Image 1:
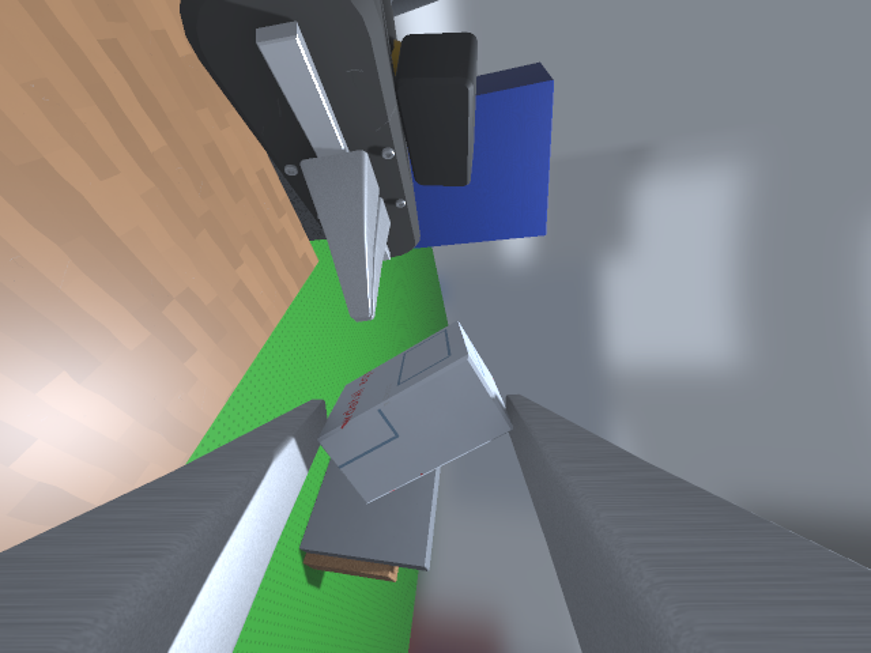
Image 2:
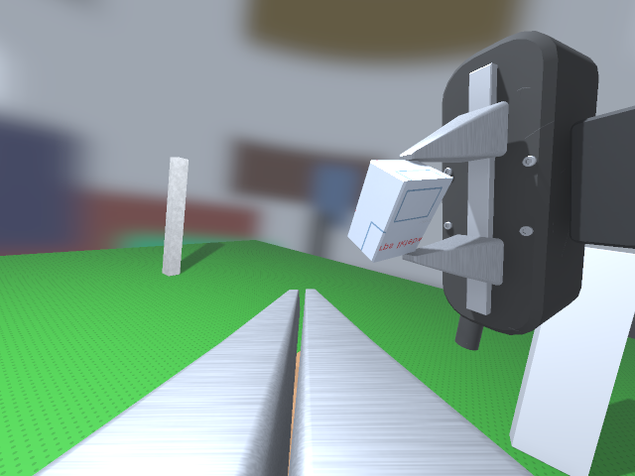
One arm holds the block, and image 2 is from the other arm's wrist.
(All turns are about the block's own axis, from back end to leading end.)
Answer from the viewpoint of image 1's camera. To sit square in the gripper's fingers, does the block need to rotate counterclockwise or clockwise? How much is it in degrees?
clockwise, 29°
